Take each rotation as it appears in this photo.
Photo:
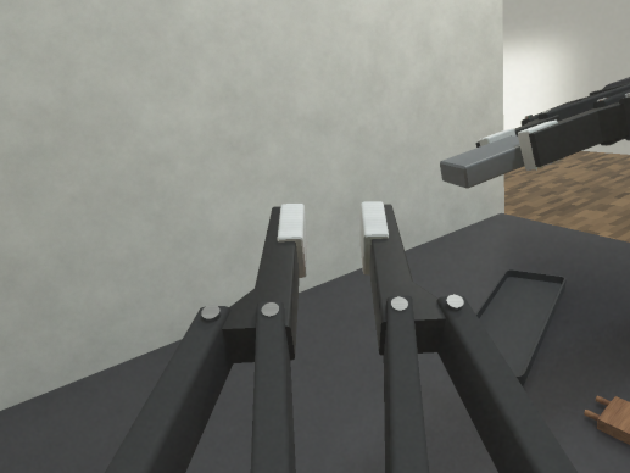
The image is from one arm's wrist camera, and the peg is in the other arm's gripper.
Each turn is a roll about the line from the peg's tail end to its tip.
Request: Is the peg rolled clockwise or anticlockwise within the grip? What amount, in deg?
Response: 11° clockwise
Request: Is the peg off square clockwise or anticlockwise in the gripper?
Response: Clockwise
